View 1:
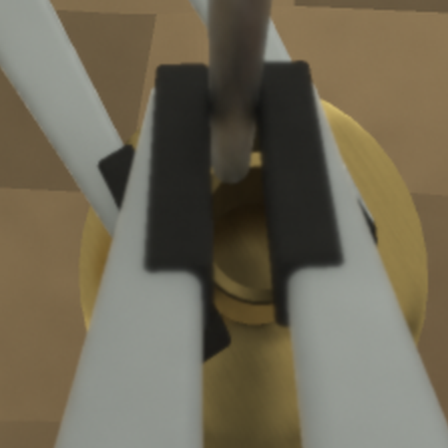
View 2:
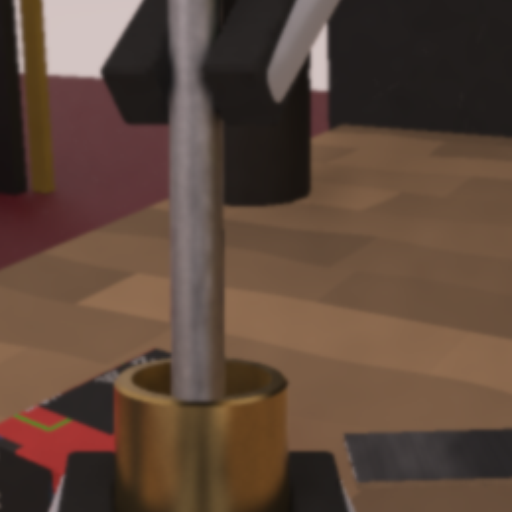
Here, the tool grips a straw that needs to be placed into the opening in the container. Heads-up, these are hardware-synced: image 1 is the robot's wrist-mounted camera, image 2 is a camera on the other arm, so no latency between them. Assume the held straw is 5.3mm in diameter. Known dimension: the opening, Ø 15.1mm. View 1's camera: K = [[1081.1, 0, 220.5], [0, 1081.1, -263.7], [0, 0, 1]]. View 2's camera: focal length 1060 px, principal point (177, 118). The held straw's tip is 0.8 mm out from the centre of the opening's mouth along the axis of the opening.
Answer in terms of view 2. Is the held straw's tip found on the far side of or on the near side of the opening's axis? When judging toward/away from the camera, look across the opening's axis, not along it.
near side
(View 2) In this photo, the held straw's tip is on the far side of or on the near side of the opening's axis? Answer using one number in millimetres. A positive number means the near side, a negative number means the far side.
+8.8
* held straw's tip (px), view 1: (230, 162)
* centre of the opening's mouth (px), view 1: (260, 225)
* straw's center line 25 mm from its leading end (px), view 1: (233, 118)
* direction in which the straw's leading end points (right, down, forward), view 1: [0.00, 0.54, 0.84]
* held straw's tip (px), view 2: (198, 393)
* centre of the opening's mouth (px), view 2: (201, 377)
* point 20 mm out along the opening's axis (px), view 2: (199, 191)
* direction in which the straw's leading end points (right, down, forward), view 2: [0.01, 1.00, 0.02]
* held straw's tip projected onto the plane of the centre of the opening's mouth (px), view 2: (198, 401)
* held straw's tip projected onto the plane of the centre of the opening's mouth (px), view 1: (230, 163)
